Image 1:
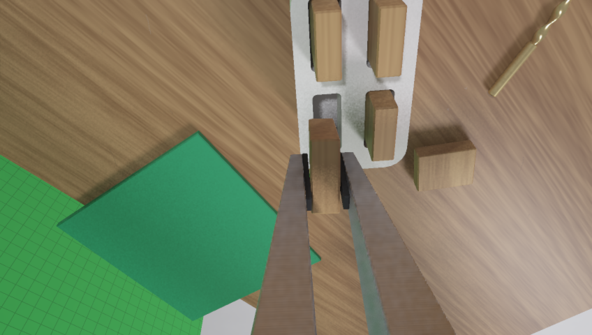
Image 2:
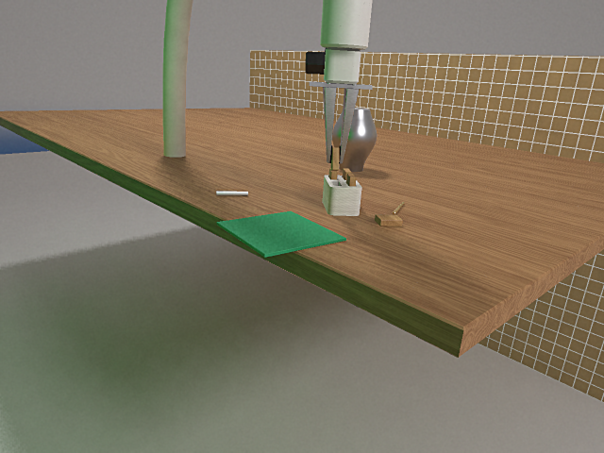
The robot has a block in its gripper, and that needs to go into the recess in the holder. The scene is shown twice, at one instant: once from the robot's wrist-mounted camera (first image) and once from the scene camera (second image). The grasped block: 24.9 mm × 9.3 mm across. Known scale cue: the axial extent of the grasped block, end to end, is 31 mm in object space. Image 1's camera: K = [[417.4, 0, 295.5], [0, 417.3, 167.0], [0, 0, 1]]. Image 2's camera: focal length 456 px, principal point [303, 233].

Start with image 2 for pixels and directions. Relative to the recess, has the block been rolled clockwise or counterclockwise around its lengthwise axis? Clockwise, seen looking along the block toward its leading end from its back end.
Clockwise
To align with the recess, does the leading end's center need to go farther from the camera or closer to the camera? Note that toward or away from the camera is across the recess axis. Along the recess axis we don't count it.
Farther
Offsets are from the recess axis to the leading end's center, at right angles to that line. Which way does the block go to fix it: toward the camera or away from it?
Away from the camera, 1 mm.
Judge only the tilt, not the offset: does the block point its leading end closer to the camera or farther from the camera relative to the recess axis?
Closer
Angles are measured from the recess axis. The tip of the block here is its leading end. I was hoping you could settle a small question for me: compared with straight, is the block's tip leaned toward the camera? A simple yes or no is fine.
Yes
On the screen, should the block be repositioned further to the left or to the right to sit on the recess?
It should be repositioned further to the right.
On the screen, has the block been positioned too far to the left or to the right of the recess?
It has been positioned too far to the left.
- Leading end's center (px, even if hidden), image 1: [321, 150]
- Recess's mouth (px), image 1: [327, 123]
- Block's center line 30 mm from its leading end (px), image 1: [325, 176]
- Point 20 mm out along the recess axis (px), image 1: [332, 150]
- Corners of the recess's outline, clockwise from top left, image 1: [312, 95], [341, 92], [341, 149], [314, 151]
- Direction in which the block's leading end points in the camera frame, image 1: [0.02, -0.32, 0.95]
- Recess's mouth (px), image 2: [336, 183]
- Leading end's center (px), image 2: [334, 170]
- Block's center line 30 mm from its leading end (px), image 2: [334, 149]
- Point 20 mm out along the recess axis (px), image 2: [337, 169]
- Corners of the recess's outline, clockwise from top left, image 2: [331, 181], [338, 181], [341, 185], [333, 185]
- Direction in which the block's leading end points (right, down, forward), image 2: [-0.01, 1.00, 0.04]
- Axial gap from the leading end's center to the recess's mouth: 19 mm
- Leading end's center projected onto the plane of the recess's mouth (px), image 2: [333, 183]
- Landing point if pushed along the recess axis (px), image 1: [317, 125]
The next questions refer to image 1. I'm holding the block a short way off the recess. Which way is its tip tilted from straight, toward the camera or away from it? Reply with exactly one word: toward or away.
away
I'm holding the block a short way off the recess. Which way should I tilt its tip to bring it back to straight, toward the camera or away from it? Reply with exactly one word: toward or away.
toward
